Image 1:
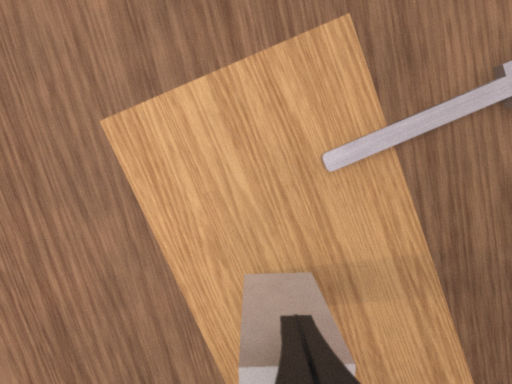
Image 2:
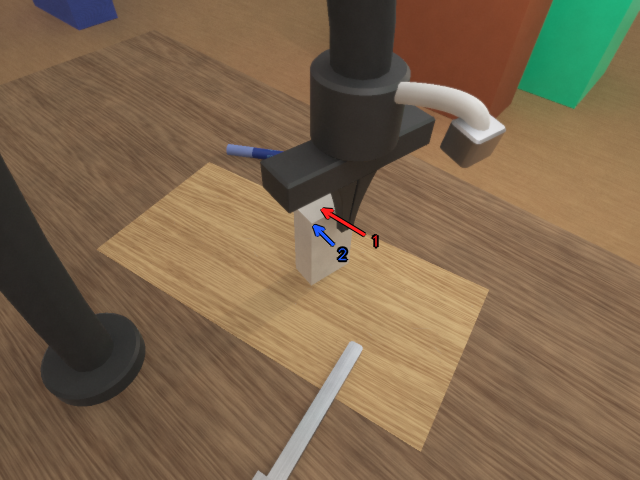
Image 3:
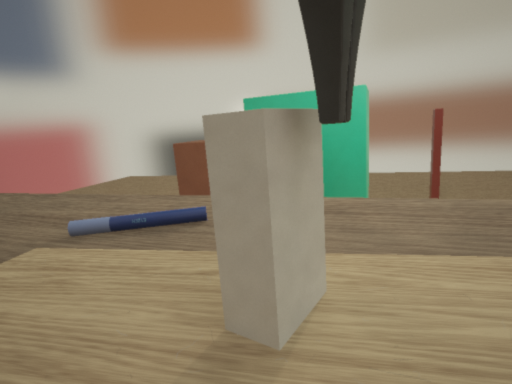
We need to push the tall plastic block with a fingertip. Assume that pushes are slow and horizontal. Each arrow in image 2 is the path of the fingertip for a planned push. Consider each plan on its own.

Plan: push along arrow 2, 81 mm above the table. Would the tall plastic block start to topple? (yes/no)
yes

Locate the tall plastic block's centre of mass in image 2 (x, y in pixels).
(323, 236)

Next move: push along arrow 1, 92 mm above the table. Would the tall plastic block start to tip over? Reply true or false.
true
